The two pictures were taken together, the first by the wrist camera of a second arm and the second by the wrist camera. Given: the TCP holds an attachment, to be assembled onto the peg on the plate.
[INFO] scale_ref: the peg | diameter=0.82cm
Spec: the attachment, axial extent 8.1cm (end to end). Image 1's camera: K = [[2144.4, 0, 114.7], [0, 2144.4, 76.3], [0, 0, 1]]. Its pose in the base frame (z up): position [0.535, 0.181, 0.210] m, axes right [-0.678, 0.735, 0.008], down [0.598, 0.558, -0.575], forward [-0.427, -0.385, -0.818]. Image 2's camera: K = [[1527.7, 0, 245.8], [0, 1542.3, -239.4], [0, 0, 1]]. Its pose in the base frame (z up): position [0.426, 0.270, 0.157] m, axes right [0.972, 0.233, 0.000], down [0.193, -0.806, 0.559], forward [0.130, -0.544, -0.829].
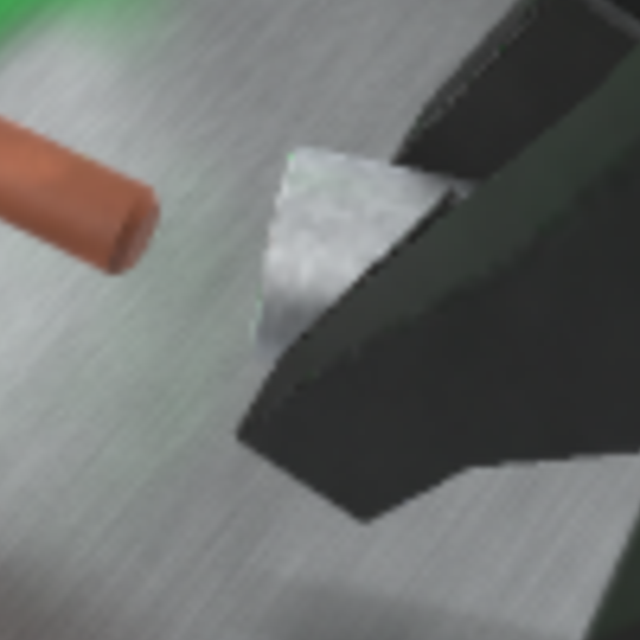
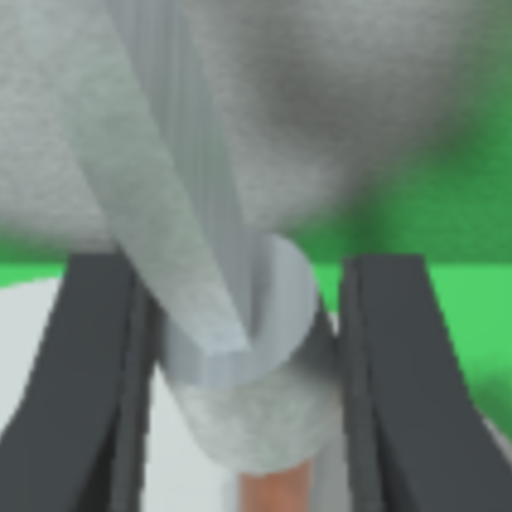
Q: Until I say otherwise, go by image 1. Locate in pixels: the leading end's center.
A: (274, 252)
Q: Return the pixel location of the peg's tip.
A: (143, 237)
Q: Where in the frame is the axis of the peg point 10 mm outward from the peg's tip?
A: (250, 288)
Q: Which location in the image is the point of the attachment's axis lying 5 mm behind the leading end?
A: (335, 265)
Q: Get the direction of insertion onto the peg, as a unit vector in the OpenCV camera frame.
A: [-0.87, -0.40, 0.28]
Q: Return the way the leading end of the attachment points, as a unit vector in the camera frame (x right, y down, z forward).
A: [-0.97, -0.20, 0.16]
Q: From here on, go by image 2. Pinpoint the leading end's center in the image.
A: (268, 393)
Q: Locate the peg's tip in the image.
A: (276, 411)
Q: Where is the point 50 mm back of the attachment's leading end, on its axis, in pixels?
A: (123, 61)
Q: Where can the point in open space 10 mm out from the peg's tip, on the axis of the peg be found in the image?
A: (277, 355)
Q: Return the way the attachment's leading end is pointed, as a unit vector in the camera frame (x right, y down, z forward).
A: [0.25, 0.79, 0.56]
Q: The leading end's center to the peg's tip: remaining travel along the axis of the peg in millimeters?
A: 11.3 mm
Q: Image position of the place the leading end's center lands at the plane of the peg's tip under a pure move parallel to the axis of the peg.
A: (267, 457)
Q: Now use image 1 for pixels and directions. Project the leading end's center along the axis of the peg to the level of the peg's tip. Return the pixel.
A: (150, 193)
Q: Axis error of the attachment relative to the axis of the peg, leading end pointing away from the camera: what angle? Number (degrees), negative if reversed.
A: -6.0
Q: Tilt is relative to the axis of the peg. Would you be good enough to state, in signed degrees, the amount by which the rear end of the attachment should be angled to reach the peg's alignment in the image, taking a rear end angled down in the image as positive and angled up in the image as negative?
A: +13.5°
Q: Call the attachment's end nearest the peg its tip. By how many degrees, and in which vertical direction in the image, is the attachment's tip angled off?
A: 13.5° down
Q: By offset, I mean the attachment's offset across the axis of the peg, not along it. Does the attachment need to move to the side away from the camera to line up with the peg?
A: Yes
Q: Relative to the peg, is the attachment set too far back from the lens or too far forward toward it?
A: Too far forward toward the lens, 4.2 mm.
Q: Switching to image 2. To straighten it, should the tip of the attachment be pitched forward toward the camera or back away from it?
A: The tip should be pitched forward toward the camera.
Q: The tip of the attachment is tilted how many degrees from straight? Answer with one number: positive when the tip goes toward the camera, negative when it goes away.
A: -1.8°
